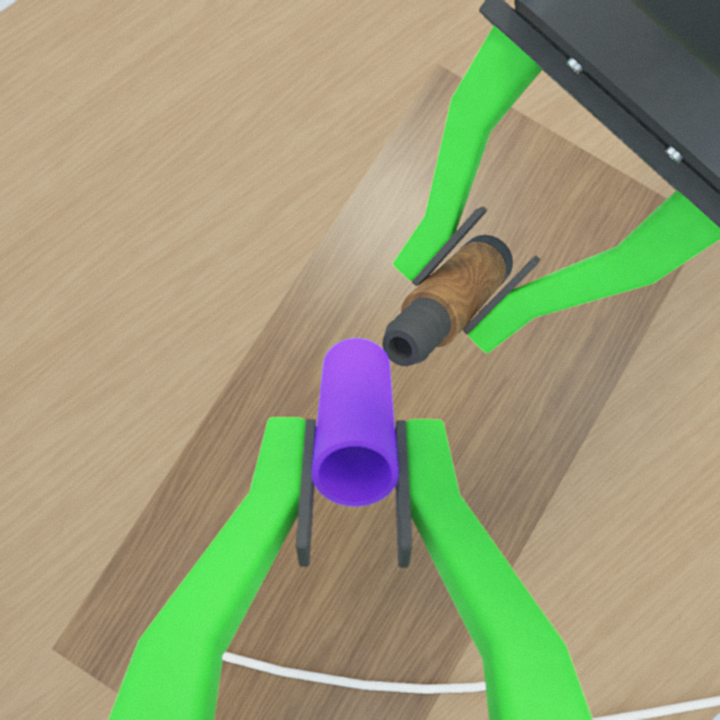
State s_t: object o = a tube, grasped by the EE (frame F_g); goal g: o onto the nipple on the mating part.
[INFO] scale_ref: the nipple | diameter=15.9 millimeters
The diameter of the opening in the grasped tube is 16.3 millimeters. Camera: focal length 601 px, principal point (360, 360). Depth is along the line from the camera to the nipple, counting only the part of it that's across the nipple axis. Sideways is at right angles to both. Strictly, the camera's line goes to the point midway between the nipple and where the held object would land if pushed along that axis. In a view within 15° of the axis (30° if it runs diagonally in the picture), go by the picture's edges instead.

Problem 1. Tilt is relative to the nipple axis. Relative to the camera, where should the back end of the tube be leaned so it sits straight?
Away from the camera
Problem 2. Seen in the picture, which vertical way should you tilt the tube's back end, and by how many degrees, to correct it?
Up, 22°
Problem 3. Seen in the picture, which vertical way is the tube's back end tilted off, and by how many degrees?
Down, 22°
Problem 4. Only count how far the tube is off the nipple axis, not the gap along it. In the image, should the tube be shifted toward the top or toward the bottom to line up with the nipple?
Toward the bottom
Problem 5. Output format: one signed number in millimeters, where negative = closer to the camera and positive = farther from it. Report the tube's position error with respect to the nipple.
3.8
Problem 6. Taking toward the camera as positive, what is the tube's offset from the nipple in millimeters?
-3.8 mm
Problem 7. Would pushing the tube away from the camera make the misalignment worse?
Yes
